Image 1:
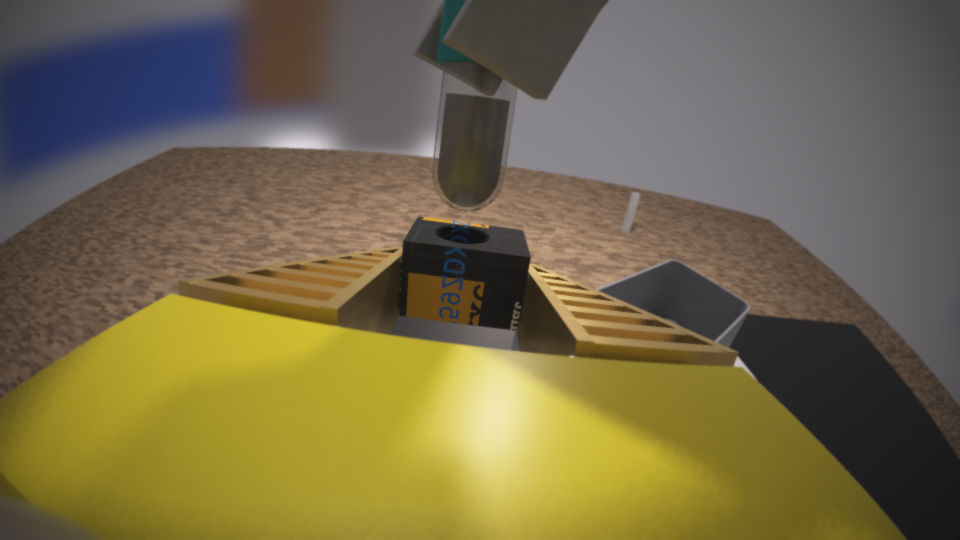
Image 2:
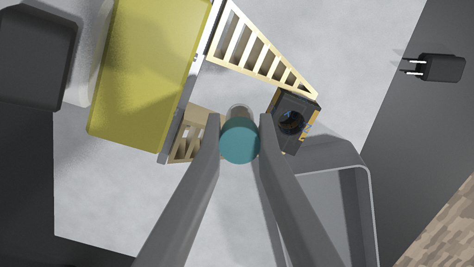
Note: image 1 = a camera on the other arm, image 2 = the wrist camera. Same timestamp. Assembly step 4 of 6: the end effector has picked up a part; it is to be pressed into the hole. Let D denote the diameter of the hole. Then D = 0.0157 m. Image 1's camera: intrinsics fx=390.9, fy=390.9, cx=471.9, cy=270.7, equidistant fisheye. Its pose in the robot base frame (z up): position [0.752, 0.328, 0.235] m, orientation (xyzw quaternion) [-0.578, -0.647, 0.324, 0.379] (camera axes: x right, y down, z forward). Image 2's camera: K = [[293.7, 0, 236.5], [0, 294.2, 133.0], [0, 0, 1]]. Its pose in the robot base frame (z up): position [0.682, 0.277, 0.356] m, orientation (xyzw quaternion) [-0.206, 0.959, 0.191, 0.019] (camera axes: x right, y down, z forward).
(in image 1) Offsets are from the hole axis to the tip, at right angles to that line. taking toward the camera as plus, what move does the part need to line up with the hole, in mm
-33.5 mm
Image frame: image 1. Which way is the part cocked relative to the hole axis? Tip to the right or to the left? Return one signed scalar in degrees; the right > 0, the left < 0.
0
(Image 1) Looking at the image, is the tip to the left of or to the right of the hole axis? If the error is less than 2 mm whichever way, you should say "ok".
ok
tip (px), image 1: (463, 209)
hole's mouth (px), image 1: (462, 233)
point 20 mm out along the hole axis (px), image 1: (470, 167)
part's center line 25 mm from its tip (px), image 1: (479, 84)
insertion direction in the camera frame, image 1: [-0.13, 0.91, 0.40]
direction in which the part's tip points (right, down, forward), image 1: [-0.12, 0.91, 0.40]
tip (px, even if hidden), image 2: (239, 112)
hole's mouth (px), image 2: (291, 123)
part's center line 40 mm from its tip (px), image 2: (239, 145)
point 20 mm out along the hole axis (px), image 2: (296, 137)
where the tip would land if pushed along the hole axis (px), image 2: (240, 103)
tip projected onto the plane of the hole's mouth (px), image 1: (454, 282)
